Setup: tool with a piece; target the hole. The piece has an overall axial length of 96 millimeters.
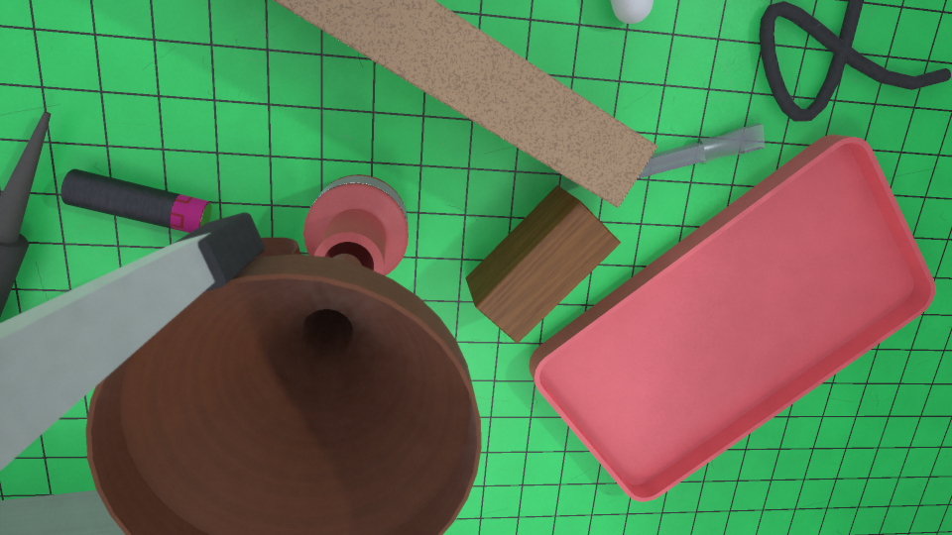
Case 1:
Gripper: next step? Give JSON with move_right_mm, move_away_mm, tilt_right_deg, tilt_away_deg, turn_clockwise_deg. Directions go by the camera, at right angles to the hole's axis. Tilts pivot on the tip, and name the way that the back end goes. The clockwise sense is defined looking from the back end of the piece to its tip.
{"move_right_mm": 0.7, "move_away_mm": -0.6, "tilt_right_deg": 0, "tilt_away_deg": 0, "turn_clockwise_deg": 0}
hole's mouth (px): (348, 265)
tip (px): (344, 270)
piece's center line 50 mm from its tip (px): (326, 335)
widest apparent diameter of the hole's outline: 51 px
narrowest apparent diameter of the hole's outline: 47 px
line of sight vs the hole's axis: 19°
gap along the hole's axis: 3.7 mm
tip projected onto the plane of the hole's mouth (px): (345, 266)
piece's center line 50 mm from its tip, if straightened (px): (326, 335)
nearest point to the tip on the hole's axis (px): (347, 269)
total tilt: 0°
